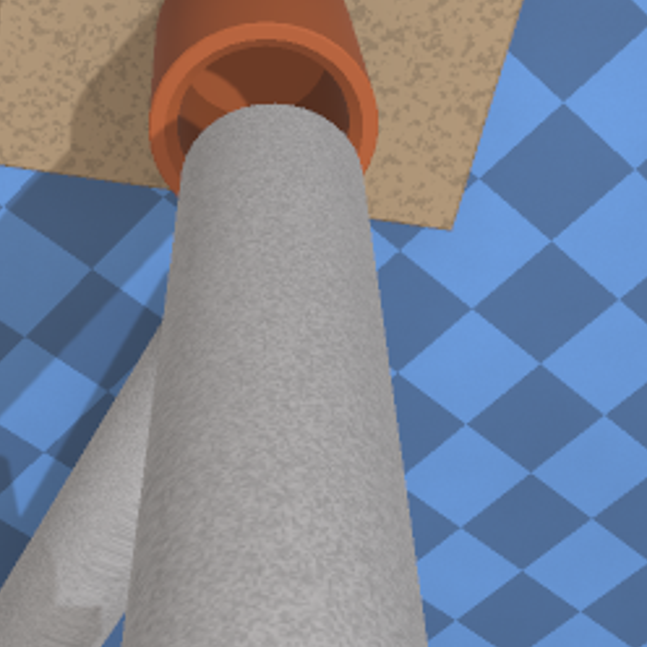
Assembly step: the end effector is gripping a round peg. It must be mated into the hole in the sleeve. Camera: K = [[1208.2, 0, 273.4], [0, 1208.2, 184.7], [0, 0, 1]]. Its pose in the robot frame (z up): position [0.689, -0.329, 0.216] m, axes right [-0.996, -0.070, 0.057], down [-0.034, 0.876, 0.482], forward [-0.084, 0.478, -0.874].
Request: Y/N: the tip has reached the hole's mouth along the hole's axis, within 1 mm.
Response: no
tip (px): (272, 185)
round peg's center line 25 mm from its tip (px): (272, 281)

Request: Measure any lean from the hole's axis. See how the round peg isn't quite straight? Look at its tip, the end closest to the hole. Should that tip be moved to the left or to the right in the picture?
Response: Left

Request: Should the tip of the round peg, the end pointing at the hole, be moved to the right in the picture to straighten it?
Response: No
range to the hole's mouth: 19.6 cm
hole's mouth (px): (264, 131)

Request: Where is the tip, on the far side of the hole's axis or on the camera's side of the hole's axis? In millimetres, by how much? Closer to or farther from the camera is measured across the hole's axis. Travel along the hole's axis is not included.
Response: 0.1 mm to the far side

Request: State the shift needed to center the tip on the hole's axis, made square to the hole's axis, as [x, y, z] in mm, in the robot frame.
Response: [0.3, -0.1, 0.0]
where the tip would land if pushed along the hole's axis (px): (266, 132)

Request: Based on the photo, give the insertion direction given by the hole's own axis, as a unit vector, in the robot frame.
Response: [0.00, 0.00, -1.00]
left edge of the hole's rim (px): (177, 141)
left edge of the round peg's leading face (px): (181, 193)

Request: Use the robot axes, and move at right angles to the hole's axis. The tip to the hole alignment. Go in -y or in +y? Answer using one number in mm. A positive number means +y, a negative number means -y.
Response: -0.1
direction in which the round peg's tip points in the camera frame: [0.00, -0.50, 0.87]

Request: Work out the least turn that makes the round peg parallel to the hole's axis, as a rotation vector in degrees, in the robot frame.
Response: [1, -3, 0]

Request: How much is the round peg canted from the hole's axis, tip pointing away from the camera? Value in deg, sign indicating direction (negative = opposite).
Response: -1
